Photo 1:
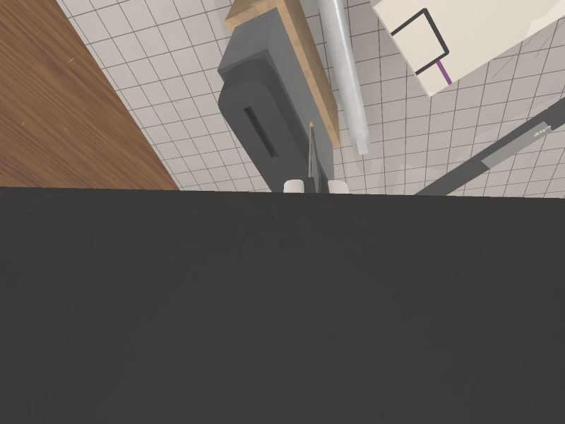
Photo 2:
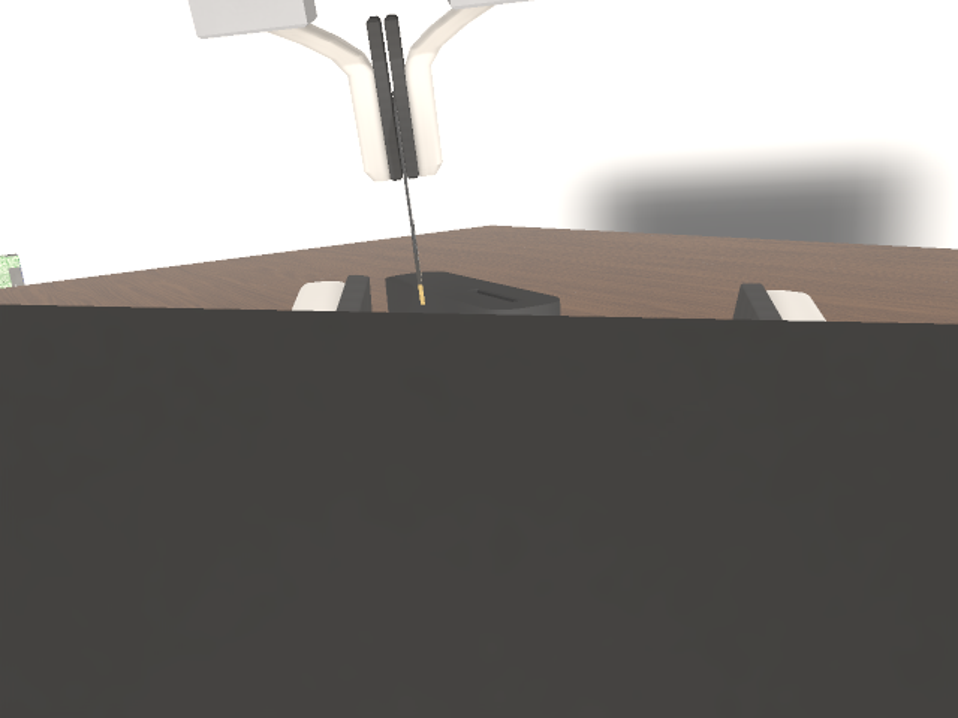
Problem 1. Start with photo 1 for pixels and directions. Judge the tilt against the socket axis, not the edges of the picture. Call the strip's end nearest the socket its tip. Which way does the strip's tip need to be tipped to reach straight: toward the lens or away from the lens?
Toward the lens, by 18°.

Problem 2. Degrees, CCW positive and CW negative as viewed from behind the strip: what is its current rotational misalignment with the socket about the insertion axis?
-22°

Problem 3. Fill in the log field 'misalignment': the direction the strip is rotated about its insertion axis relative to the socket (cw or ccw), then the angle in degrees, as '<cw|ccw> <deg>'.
cw 22

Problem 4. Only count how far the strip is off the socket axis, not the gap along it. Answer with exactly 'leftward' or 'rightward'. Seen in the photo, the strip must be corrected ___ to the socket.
leftward

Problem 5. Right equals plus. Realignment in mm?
-14.0 mm

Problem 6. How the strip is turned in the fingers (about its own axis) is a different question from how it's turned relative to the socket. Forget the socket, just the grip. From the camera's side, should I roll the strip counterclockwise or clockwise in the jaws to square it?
clockwise

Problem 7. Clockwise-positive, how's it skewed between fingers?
-2°

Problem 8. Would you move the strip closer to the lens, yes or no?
Yes
